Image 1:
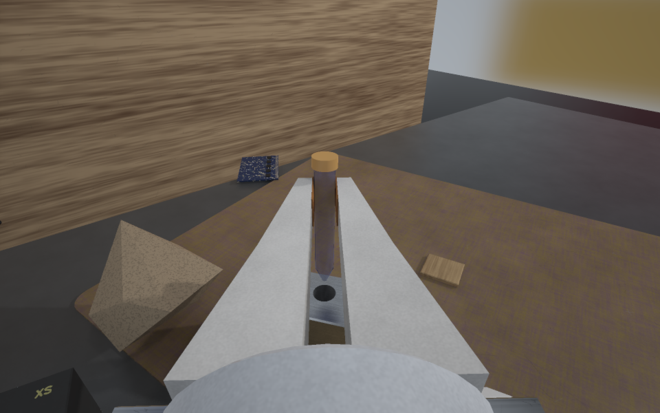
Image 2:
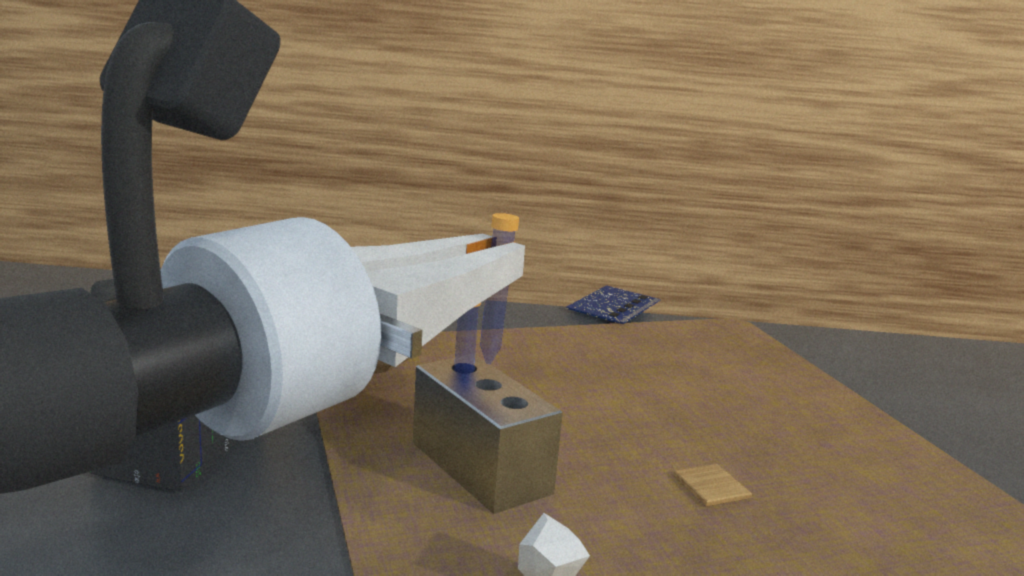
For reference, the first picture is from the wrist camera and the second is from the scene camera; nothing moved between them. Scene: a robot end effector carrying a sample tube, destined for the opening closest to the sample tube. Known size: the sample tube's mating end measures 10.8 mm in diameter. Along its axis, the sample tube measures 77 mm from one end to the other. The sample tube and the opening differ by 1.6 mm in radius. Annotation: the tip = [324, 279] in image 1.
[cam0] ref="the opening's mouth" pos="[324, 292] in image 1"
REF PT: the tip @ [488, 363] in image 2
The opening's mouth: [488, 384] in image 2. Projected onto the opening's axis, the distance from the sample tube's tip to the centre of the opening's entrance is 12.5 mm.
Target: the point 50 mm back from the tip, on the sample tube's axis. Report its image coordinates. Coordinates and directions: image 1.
[324, 204]
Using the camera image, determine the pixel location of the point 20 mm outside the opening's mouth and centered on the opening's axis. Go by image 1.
[323, 268]
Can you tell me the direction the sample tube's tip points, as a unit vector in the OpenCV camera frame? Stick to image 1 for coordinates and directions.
[-0.01, 0.88, 0.48]
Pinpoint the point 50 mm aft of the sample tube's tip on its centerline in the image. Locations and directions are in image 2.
[499, 269]
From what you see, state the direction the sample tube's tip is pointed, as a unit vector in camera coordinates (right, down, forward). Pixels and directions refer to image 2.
[-0.12, 0.95, 0.29]
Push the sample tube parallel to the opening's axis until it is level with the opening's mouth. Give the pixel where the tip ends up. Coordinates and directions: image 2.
[486, 385]
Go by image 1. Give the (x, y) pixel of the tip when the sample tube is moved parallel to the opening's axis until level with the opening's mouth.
[324, 294]
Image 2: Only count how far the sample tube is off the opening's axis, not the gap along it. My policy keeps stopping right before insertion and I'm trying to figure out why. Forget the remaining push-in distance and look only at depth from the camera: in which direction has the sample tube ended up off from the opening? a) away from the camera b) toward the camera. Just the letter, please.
b
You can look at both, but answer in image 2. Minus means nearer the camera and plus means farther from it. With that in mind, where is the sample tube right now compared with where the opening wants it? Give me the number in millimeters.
-1.4 mm
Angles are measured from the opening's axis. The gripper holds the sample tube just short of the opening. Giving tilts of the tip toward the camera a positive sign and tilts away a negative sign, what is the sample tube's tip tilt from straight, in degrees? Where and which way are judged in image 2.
+2°
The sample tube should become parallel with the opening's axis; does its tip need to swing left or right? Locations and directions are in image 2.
Right
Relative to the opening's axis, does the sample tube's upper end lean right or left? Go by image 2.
Right
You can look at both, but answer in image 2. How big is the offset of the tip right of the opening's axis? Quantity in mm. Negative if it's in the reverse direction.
-0.8
